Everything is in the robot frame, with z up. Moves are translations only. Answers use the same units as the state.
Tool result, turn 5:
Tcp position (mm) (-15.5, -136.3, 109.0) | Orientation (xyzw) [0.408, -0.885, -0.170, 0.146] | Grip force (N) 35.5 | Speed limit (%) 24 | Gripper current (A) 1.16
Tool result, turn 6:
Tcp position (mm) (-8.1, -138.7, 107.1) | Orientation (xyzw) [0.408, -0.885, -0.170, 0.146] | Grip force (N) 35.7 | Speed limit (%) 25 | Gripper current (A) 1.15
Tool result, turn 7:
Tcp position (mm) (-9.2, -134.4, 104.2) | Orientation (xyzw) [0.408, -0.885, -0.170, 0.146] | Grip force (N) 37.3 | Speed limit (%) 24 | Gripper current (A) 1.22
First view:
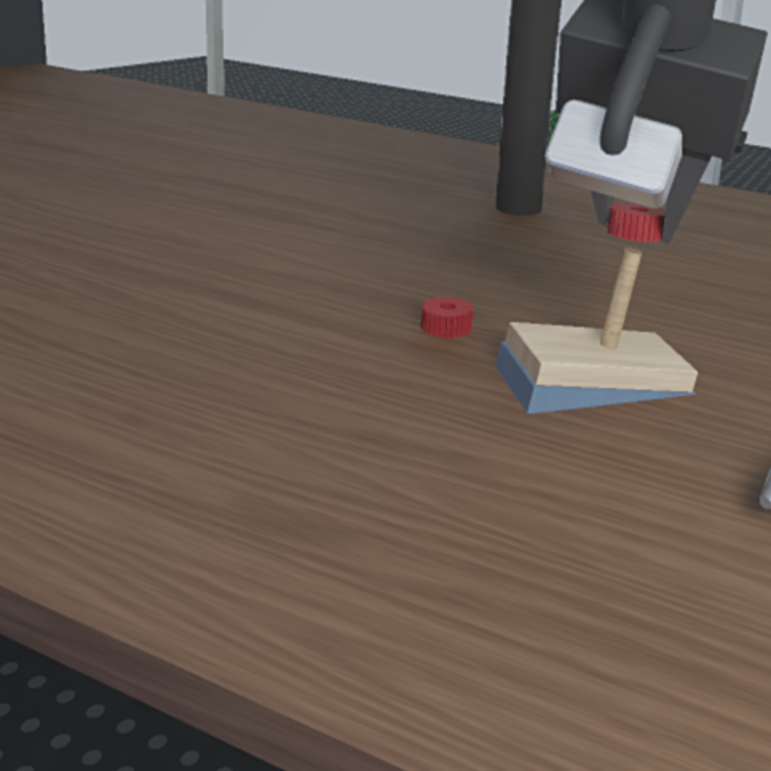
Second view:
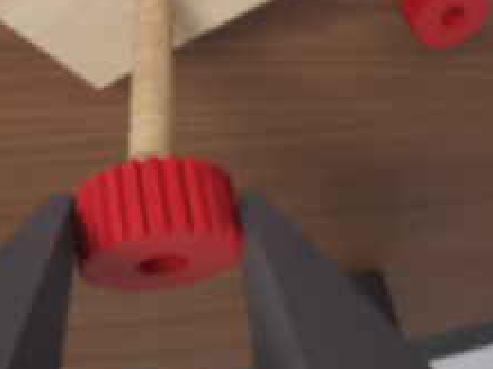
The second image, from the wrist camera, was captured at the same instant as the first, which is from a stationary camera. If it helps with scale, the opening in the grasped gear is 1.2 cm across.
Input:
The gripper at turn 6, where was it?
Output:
(-8.1, -138.7, 107.1)
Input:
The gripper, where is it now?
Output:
(-9.2, -134.4, 104.2)
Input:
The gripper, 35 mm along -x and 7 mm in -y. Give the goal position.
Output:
(-44.2, -141.4, 104.2)
